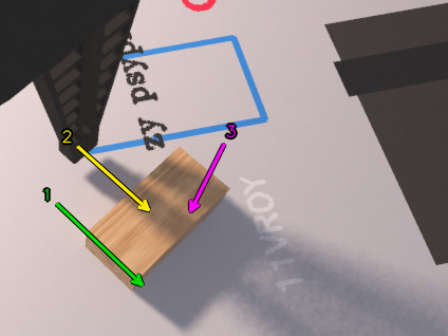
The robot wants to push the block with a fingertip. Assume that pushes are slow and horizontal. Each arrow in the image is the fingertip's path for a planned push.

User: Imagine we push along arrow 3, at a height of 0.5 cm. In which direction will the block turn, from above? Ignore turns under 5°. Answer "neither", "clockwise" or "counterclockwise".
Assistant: clockwise
